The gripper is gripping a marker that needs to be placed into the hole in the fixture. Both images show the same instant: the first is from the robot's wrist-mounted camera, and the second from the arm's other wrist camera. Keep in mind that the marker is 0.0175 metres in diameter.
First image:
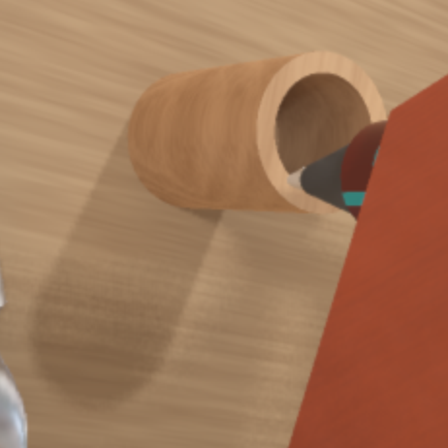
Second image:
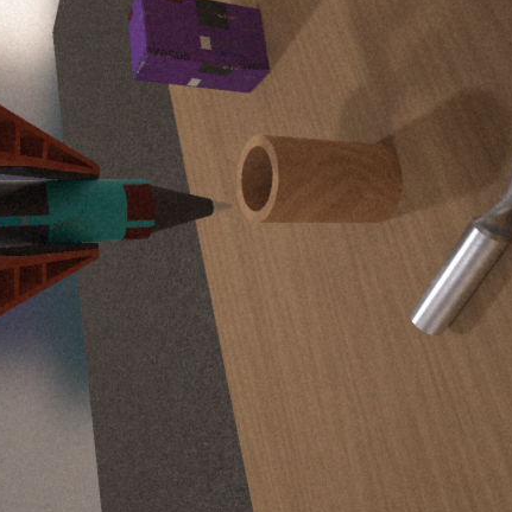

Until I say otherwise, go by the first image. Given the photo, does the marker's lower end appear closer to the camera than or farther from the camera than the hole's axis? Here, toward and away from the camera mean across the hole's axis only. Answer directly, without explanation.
Closer
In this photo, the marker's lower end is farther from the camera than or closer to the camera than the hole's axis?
Closer
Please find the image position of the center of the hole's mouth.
[324, 132]
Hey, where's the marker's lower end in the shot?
[291, 180]
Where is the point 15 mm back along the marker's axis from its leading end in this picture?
[340, 179]
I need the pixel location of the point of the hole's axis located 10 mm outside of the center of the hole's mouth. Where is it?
[355, 131]
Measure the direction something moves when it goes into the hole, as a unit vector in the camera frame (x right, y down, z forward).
[-0.56, -0.04, 0.83]
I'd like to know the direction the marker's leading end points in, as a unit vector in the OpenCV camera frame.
[-0.52, -0.02, 0.85]
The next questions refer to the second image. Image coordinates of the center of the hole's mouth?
[256, 178]
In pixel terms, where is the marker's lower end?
[230, 206]
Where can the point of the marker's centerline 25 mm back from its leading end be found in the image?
[154, 208]
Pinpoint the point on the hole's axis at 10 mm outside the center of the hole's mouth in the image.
[231, 177]
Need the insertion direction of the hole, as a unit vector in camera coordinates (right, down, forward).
[0.89, 0.00, 0.46]
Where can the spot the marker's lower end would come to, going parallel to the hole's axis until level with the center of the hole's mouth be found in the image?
[287, 207]
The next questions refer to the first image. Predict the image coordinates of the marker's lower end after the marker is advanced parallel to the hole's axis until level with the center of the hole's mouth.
[227, 179]
